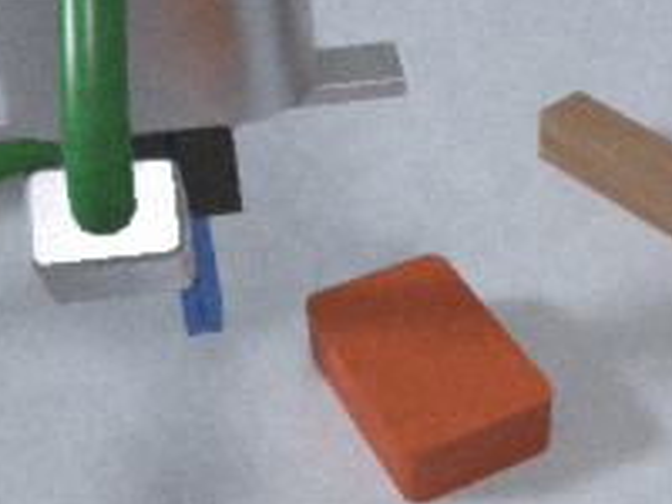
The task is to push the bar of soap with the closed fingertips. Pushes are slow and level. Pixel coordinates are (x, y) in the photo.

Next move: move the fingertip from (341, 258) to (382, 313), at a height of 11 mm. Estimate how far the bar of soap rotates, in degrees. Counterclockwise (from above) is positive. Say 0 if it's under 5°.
0
